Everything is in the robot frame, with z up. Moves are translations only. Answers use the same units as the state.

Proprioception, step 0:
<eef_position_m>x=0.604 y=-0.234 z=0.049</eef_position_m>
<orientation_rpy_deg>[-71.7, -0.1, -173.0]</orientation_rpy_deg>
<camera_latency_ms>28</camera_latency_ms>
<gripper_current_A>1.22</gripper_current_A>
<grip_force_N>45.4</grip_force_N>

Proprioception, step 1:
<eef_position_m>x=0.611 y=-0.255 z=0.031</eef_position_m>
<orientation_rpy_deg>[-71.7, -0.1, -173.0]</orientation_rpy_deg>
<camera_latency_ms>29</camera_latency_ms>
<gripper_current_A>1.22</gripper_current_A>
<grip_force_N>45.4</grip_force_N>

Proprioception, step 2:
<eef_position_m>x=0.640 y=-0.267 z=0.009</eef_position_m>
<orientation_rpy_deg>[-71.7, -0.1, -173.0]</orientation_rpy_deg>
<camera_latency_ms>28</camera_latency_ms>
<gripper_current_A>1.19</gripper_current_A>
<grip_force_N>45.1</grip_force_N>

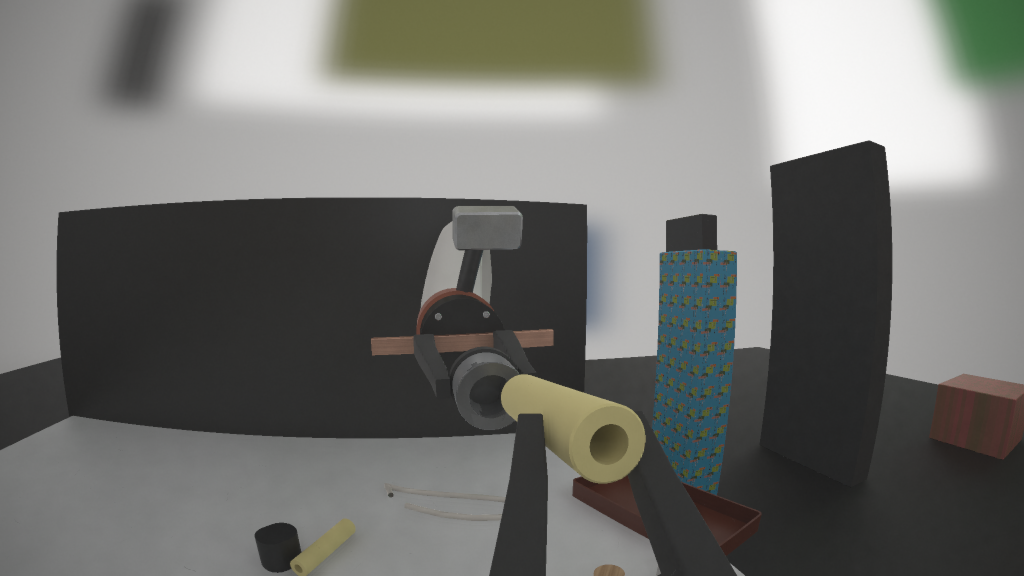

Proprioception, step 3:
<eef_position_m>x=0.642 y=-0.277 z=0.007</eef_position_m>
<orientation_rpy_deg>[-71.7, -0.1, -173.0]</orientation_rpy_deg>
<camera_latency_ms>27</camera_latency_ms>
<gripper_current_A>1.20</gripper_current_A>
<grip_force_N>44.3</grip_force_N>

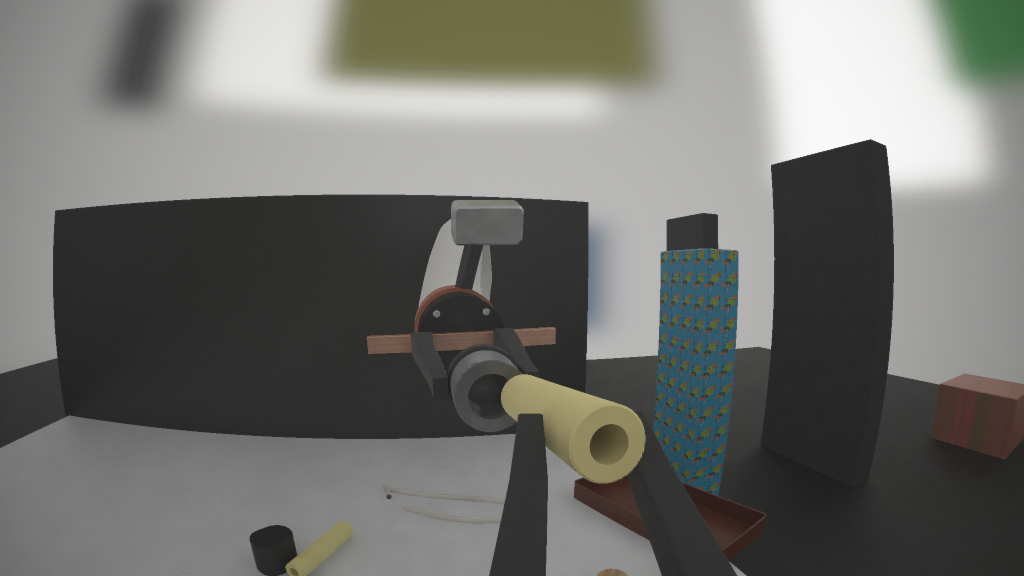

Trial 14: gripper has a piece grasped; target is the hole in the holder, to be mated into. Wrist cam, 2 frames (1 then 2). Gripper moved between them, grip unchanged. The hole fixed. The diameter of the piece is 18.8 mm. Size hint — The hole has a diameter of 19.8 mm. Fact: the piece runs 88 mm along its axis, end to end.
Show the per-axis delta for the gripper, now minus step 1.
x=0.031 y=-0.022 z=-0.024
